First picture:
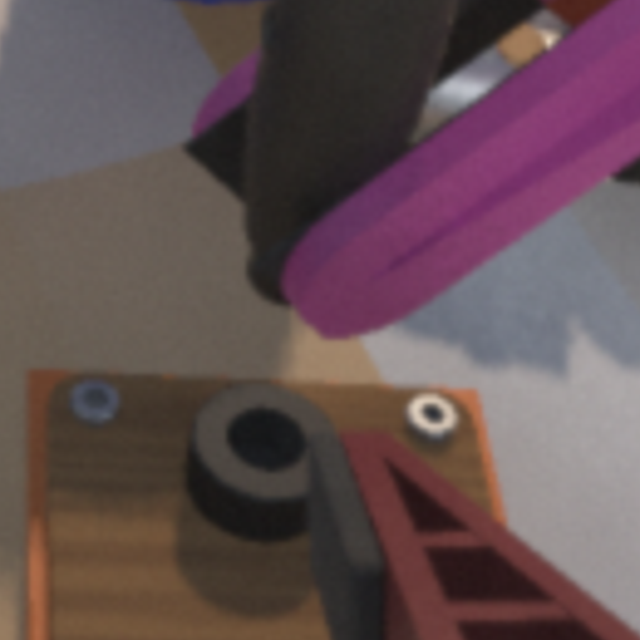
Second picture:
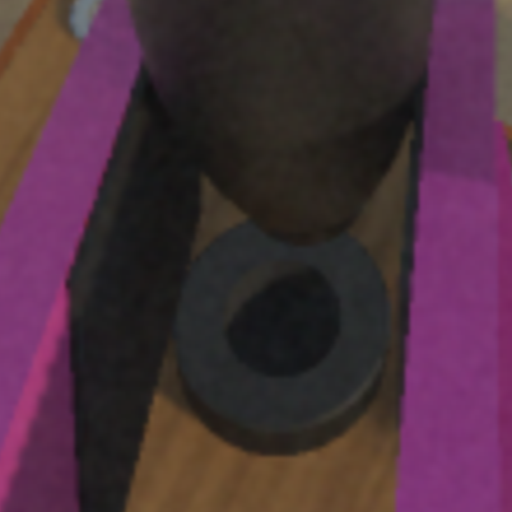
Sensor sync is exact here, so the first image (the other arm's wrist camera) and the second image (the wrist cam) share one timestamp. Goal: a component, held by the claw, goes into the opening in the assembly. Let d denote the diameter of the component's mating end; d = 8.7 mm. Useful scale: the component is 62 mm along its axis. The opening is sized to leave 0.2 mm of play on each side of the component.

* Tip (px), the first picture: (285, 276)
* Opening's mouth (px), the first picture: (266, 438)
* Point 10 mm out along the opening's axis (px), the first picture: (279, 380)
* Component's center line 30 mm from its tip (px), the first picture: (344, 72)
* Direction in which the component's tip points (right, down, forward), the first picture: [-0.10, 0.75, 0.65]
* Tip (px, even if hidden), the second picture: (305, 184)
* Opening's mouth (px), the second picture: (282, 317)
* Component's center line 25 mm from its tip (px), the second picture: (289, 33)
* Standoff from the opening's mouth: 25.5 mm
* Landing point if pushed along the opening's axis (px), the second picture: (301, 303)
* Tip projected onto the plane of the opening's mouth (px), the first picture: (251, 432)
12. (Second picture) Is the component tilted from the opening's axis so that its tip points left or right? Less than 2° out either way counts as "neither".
Right
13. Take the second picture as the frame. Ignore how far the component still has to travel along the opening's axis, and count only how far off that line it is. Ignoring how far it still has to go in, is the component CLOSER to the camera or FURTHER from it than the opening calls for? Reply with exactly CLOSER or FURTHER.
FURTHER
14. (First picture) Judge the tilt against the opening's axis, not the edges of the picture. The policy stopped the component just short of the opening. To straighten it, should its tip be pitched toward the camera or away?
Its tip should be pitched toward the camera.
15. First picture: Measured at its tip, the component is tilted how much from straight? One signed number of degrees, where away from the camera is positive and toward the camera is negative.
+1.7°
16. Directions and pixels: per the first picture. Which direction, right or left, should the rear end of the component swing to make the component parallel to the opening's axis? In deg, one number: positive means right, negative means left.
-2.5
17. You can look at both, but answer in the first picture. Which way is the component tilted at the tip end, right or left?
Left
